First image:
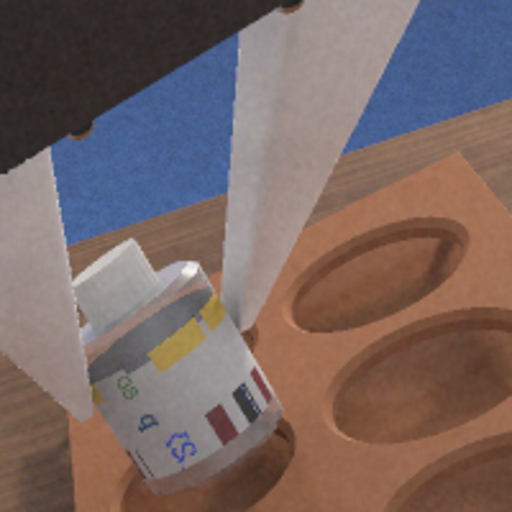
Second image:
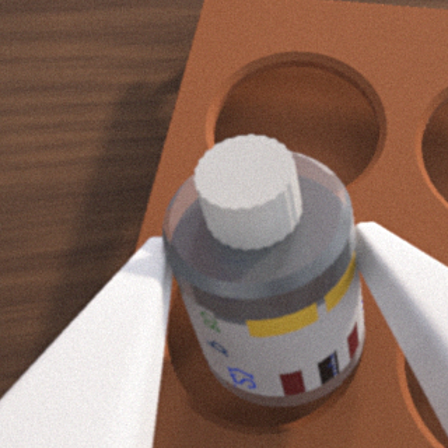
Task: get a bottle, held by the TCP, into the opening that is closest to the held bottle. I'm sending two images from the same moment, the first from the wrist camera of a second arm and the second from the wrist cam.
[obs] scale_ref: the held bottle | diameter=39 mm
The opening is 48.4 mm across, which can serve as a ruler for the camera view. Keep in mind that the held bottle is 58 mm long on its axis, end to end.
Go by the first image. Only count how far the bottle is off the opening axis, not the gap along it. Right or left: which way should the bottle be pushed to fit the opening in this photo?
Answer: It should be pushed to the left.
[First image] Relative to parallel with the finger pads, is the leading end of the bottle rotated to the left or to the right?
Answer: right
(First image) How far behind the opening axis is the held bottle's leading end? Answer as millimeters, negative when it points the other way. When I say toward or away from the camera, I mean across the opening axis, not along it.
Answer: -3.4
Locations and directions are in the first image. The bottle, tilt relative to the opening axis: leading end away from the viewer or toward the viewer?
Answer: toward
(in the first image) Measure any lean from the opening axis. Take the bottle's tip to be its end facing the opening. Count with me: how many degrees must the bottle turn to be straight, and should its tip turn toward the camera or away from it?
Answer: 15 degrees, away from the camera.
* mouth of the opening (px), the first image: (199, 473)
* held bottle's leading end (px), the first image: (218, 453)
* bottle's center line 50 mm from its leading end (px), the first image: (117, 291)
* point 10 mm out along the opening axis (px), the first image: (186, 444)
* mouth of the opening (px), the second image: (258, 324)
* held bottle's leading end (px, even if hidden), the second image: (282, 334)
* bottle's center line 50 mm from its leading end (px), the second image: (250, 198)
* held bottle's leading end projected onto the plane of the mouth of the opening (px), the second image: (283, 340)
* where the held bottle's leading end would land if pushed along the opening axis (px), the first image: (224, 468)
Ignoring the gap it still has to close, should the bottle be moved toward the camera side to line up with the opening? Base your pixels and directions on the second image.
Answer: No
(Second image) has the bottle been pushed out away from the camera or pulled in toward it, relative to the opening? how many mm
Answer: pulled in toward the camera, 4.6 mm
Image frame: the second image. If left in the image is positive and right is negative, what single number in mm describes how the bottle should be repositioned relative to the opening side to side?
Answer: +5.6 mm
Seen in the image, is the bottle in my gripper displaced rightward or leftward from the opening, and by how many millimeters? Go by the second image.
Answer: Rightward, 5.6 mm
